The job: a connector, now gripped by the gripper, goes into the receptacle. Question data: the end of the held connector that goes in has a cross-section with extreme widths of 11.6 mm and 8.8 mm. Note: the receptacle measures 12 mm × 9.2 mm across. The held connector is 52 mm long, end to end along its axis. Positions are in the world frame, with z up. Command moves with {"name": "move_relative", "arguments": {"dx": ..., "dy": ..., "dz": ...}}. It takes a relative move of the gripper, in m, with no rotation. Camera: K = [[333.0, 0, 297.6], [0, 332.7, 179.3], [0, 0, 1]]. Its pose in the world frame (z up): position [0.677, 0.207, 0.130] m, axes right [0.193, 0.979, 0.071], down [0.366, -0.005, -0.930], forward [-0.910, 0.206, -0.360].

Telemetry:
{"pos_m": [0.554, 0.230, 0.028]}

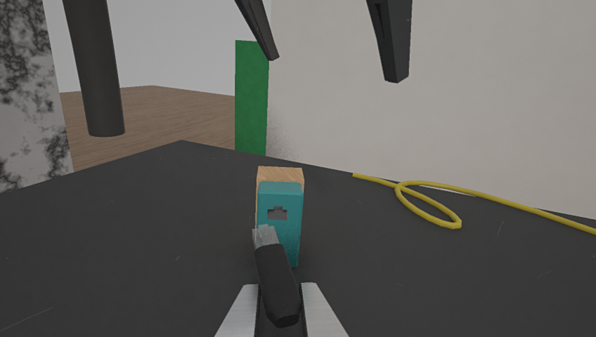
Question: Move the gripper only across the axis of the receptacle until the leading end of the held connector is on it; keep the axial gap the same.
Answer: {"name": "move_relative", "arguments": {"dx": 0.001, "dy": 0.008, "dz": 0.000}}
